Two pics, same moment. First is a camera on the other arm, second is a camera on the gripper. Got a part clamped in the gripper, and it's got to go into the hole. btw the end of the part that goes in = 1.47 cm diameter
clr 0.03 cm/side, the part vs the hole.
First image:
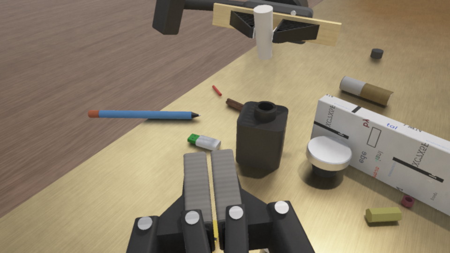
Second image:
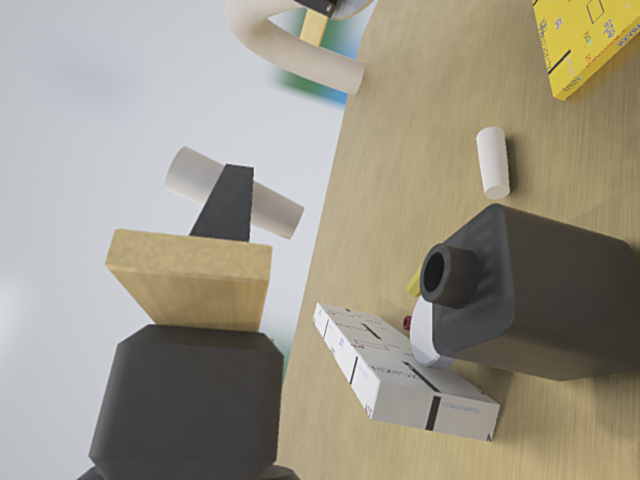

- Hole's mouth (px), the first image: [265, 106]
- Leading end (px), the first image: [265, 56]
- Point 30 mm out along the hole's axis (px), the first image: [268, 79]
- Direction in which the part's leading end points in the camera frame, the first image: [0.12, 0.73, 0.68]
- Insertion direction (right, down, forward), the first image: [0.00, 0.81, 0.58]
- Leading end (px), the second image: [296, 223]
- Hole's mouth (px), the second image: [433, 272]
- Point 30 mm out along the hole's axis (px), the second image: [357, 252]
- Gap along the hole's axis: 54.1 mm
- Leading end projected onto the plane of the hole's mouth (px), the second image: [439, 260]
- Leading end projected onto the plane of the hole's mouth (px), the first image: [260, 107]
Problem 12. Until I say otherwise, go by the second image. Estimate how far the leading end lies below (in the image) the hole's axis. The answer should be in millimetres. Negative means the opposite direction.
-4.6
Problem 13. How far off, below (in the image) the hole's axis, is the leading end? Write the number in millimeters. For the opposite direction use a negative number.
-4.6
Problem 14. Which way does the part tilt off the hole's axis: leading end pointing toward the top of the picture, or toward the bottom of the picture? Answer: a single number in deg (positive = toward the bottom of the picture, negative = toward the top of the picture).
10
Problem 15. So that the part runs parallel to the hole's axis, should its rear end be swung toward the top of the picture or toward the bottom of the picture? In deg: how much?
10° down
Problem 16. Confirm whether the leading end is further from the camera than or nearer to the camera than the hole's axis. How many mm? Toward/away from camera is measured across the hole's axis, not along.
2.6 mm nearer
